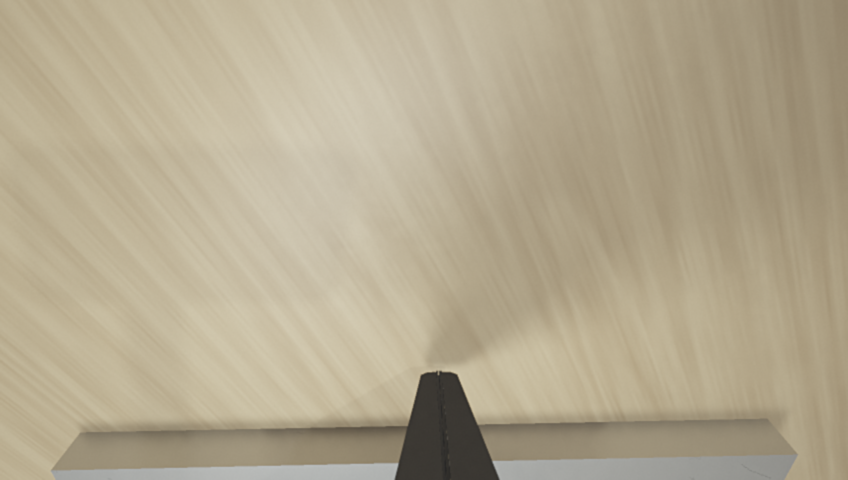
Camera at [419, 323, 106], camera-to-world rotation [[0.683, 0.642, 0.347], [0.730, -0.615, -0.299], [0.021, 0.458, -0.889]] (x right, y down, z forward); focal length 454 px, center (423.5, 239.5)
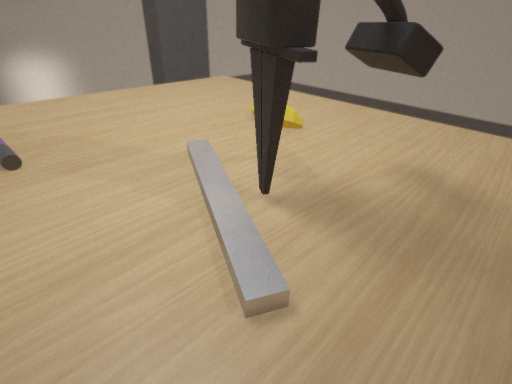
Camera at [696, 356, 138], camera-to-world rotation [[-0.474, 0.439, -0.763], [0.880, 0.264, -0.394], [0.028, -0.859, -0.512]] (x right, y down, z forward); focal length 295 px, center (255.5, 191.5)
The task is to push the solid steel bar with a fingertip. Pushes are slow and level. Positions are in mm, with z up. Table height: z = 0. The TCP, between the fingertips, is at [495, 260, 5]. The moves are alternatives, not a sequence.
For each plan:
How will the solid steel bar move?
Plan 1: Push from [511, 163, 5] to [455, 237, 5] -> It slides, and turns clockwise by about 30° (seen from above).
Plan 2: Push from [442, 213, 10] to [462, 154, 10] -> It slides, and turns counterclockwise by about 10° (seen from above).
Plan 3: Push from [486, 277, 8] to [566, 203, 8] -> It slides, and turns clockwise by about 30° (seen from above).
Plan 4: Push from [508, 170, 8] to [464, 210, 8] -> It slides, and turns clockwise by about 20° (seen from above).
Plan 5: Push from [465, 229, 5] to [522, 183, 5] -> It slides, and turns counterclockwise by about 25° (seen from above).
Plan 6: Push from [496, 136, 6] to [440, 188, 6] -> It slides, and turns clockwise by about 20° (seen from above).
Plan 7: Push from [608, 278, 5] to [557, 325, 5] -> It slides, and turns counterclockwise by about 20° (seen from above).
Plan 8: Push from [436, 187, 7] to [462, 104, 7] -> It slides, and turns counterclockwise by about 15° (seen from above).
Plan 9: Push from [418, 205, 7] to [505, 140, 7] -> It slides, and turns counterclockwise by about 25° (seen from above).
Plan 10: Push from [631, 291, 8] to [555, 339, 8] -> It slides, and turns counterclockwise by about 25° (seen from above).
